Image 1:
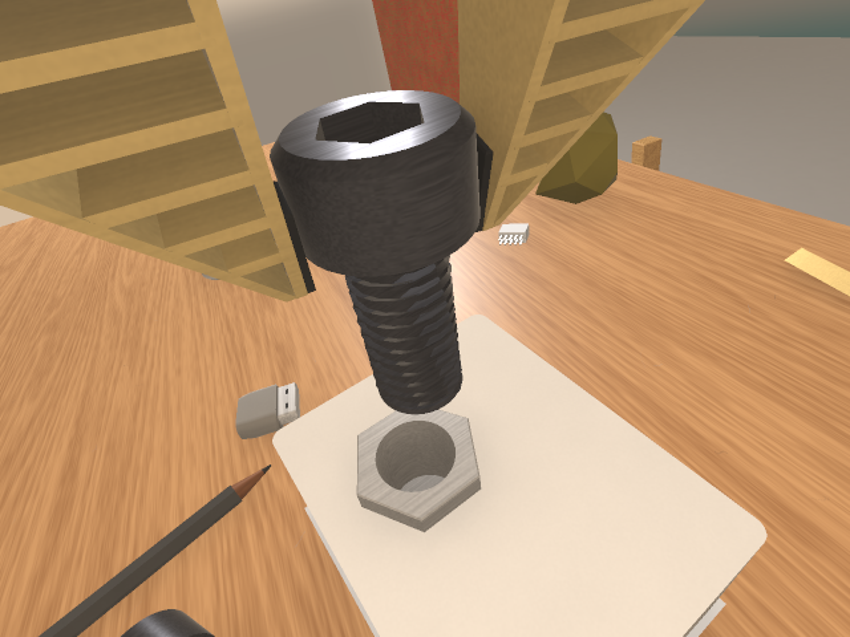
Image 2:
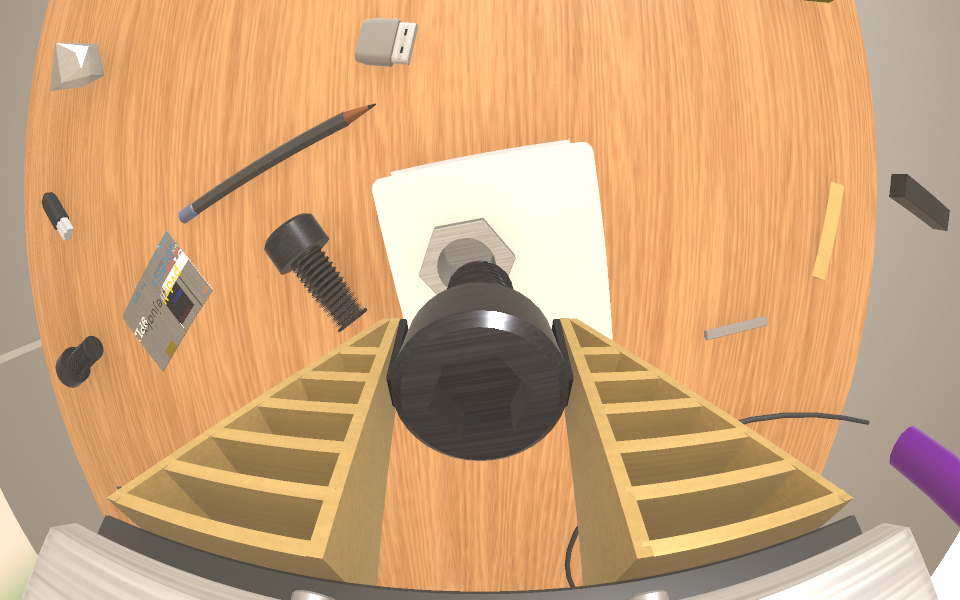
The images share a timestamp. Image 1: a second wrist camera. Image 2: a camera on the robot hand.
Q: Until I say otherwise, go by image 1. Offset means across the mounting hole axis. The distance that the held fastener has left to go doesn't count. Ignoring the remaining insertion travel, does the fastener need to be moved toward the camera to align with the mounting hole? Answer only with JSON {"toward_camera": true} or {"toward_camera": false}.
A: {"toward_camera": true}
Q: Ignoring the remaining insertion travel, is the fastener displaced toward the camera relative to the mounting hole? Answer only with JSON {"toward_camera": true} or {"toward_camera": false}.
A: {"toward_camera": false}
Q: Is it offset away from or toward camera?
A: Away
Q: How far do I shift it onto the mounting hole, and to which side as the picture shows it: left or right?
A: 4.9 mm to the left
